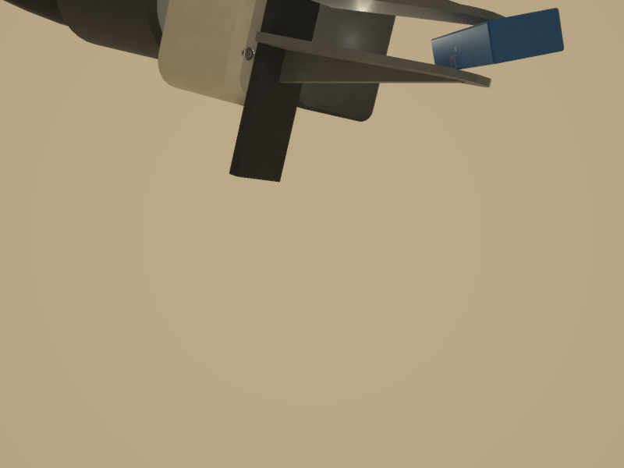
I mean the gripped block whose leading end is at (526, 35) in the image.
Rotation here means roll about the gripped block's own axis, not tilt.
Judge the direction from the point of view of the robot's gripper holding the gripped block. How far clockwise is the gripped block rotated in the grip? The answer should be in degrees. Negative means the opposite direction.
23.8

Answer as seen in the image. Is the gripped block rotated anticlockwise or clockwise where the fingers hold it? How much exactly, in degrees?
Anticlockwise, 23.8°
